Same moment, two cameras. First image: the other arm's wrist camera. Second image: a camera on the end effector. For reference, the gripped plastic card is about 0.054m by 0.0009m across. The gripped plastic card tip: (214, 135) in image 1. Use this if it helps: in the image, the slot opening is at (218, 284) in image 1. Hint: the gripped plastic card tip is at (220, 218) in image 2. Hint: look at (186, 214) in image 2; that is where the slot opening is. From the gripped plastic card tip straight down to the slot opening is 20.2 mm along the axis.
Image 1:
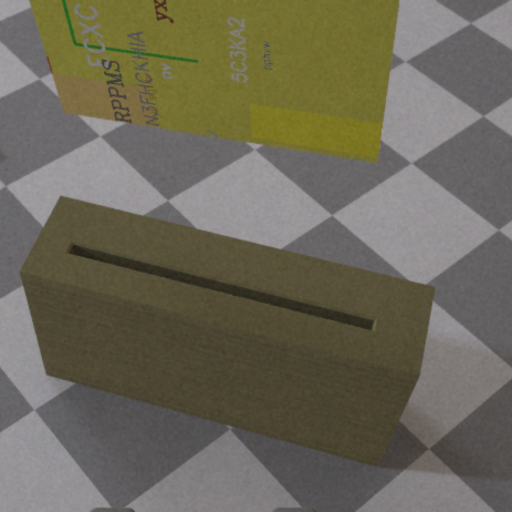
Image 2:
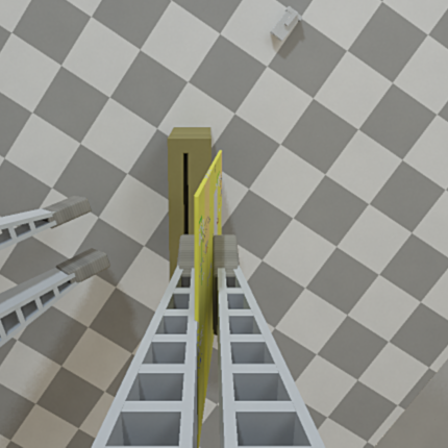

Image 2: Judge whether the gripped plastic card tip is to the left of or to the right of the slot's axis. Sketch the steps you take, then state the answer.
Tip at (220, 218), slot at (186, 214)
Gap along the axis ≈ 20.2 mm
Pushed straight in, it lands at (219, 202)
Its miss has a component of 32.7 px to the right
Scale that way ≈ 2.26 px/mm
Offset = 32.7 / 2.26 = 14.5 mm
So: Right
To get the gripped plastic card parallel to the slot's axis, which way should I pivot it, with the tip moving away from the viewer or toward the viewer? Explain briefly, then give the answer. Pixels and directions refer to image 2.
If it were straight, the gripped plastic card would be seen about 20° from end-on
It's seen about 15° from end-on
Its back end leans 20 - 15 = 5° toward the viewer, so its tip points away from the viewer
So: Toward
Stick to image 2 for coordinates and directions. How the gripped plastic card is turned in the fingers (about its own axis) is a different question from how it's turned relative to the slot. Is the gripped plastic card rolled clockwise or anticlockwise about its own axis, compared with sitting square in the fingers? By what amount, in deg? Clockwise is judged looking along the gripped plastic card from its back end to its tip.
0°
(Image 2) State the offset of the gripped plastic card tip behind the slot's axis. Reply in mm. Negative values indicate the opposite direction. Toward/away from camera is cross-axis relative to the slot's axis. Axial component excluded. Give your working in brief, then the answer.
Image 2: tip at (220, 218), slot at (186, 214)
Image 1: tip at (214, 135), slot at (218, 284)
Let g be the gap along the axis, d the offset away from image 2's camera, and s the offset to the right in image 2
s ≈ 14.4 mm
In image 2 it looks -0.5 mm out along the axis: 0.33 g + 0.94 d - 0.1 s = -0.5
In image 1 it looks 24.6 mm out along the axis: 0.6 g - 0.21 d + 0.77 s = 24.6
Solving: g = 20.4 mm, d = -6.2 mm
So: -6.2
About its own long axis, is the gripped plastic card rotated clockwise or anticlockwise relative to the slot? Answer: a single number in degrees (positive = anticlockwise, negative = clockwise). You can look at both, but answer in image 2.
0
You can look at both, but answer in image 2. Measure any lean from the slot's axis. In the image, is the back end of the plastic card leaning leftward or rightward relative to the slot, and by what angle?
Leftward, 5°
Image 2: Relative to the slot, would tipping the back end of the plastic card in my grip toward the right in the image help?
Yes
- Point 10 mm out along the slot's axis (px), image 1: (220, 248)
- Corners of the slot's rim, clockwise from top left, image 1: (74, 243), (373, 318), (371, 328), (69, 252)
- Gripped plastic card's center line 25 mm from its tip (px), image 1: (201, 10)
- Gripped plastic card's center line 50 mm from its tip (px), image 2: (210, 263)
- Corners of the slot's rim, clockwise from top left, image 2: (183, 153), (188, 153), (188, 272), (184, 272)
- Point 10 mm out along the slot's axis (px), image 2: (184, 222)
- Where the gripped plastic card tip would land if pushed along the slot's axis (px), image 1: (211, 217)
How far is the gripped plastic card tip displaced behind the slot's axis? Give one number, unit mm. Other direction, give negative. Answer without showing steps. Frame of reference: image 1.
15.6
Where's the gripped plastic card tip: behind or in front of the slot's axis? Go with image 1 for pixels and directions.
Behind
